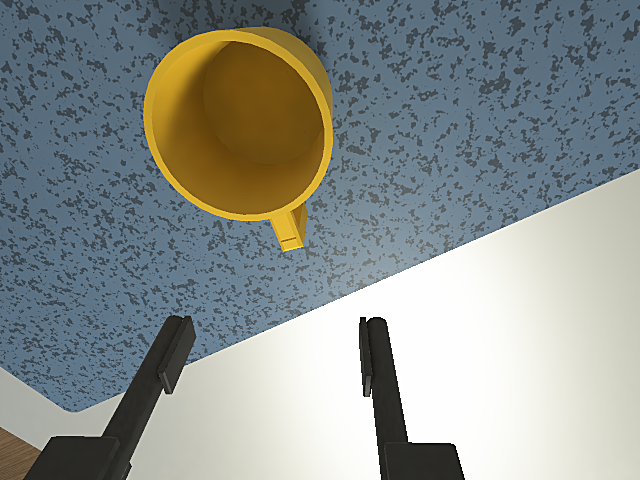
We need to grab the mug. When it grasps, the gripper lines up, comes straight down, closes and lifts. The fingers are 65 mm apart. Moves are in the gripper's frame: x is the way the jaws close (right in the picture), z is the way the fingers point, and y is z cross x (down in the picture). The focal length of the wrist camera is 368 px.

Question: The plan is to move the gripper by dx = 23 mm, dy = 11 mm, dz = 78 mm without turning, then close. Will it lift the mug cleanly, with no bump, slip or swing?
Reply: No.
